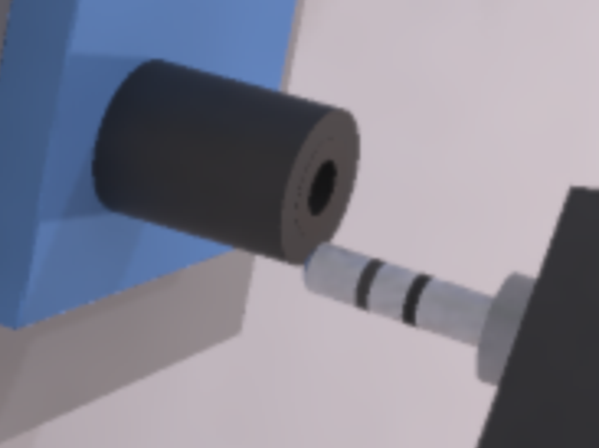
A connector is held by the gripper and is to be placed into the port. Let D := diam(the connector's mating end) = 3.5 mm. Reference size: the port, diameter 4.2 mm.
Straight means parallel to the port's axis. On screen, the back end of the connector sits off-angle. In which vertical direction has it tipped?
Down
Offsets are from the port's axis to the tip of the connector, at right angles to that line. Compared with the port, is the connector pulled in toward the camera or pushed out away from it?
Pulled in
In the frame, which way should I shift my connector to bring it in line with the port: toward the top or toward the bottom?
top
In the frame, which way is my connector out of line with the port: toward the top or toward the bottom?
bottom
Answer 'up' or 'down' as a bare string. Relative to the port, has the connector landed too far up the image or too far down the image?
down
